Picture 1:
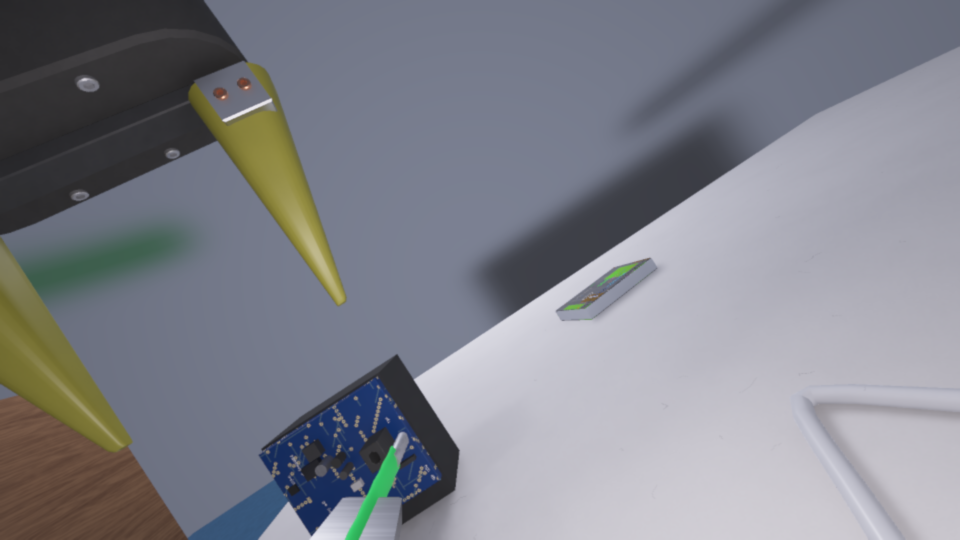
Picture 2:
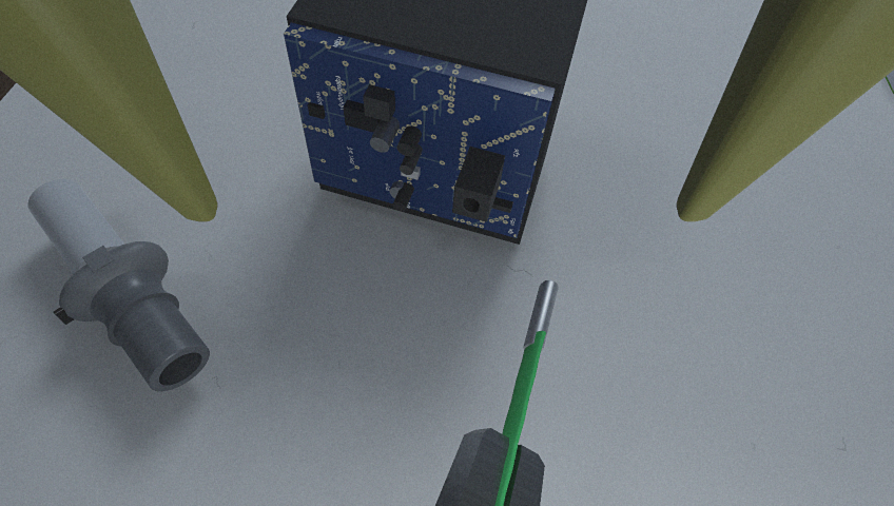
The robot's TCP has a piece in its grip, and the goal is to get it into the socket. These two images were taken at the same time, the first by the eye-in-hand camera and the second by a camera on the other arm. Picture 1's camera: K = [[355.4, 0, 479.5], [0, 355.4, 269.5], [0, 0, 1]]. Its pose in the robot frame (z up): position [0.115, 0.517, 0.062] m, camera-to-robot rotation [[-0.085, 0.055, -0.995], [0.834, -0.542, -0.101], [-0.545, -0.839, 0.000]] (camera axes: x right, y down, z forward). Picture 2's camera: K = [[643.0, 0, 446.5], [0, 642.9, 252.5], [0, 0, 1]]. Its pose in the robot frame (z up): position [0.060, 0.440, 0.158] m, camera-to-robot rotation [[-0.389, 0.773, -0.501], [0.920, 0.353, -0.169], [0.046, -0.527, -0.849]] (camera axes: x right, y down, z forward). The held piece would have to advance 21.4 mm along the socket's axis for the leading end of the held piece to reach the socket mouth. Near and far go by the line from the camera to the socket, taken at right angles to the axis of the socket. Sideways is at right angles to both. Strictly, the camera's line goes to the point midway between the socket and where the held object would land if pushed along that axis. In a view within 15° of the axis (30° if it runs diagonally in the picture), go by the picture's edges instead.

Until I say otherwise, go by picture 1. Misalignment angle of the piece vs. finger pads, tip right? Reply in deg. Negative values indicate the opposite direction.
0
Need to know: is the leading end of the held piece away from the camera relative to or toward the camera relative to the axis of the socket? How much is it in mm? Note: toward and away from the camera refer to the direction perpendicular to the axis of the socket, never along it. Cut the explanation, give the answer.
25.2 mm toward
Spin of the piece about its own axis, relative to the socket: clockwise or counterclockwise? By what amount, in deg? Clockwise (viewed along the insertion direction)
17° clockwise
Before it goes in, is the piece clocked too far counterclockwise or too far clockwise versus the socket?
clockwise
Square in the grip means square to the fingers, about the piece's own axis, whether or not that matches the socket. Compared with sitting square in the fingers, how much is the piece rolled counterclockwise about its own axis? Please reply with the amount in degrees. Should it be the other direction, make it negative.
16
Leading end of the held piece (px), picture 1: (403,438)
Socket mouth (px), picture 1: (374,457)
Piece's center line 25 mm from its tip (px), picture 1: (387,474)
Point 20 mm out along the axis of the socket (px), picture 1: (360,483)
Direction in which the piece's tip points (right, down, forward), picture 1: [0.00, 0.00, 1.00]
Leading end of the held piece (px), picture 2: (549,285)
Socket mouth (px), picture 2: (470,205)
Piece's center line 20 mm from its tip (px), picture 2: (530,358)
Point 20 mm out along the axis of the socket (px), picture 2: (449,265)
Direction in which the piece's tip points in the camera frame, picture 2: [0.29, -0.80, 0.52]
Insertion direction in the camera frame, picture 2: [0.29, -0.80, 0.52]
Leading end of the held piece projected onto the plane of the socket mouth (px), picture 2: (566,217)
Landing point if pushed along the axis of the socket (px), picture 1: (413,416)
